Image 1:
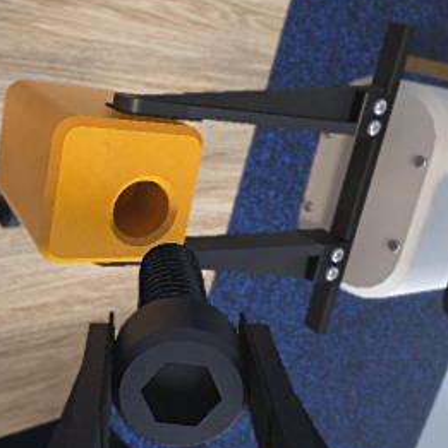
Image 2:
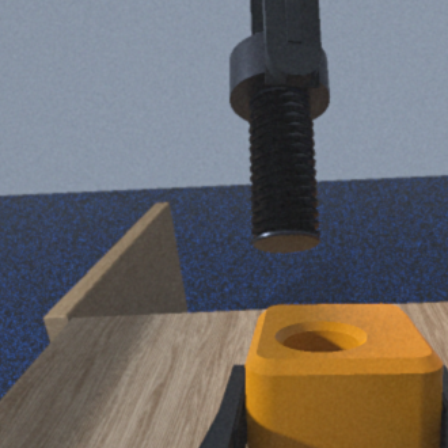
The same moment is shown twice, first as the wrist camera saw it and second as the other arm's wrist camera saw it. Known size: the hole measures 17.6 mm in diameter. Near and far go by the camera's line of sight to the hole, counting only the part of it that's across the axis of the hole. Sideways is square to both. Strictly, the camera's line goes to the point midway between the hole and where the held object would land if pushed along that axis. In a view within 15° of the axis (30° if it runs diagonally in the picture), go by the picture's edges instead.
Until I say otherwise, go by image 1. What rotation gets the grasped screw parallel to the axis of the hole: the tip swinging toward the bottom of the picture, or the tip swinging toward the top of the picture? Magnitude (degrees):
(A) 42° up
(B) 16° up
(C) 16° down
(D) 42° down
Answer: C

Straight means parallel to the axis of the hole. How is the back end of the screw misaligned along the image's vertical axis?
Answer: Tilted down

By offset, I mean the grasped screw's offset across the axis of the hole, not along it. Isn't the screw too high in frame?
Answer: No

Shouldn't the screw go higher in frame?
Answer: Yes

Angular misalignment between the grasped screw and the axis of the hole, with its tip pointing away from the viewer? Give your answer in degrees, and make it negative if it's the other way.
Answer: 18

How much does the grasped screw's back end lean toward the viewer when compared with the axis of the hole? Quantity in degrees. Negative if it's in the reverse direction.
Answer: 18
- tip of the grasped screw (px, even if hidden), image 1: (169, 269)
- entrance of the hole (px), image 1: (144, 211)
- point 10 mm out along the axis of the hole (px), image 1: (159, 225)
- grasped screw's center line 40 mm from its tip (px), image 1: (178, 364)
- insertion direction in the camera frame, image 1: [-0.41, -0.29, 0.86]
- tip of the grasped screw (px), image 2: (286, 244)
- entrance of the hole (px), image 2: (321, 335)
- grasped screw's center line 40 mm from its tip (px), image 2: (279, 90)
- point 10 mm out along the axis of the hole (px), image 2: (321, 293)
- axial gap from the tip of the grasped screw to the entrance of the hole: 21 mm
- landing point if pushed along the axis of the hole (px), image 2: (287, 334)
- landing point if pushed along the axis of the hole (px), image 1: (136, 237)

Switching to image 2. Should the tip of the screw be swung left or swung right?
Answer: It should be swung left.

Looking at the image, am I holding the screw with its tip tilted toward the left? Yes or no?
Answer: No
